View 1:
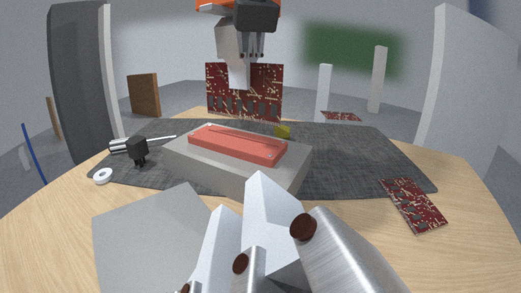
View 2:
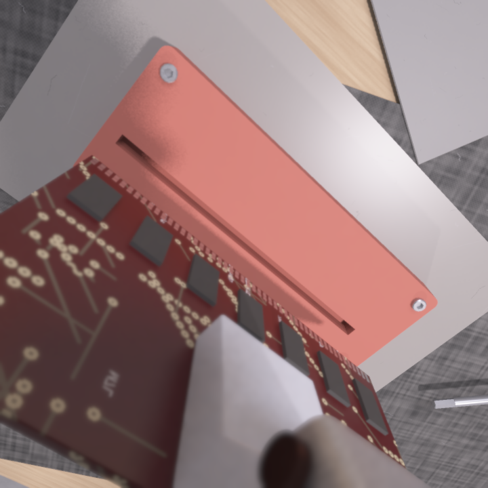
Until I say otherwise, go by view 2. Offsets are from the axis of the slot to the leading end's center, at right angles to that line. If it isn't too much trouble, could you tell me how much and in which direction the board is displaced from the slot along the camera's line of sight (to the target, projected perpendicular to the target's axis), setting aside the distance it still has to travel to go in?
1 mm toward the camera

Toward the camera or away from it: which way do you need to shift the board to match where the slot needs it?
Away

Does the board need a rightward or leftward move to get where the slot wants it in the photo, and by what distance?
Rightward, 1 mm

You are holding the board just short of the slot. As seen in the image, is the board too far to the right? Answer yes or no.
No
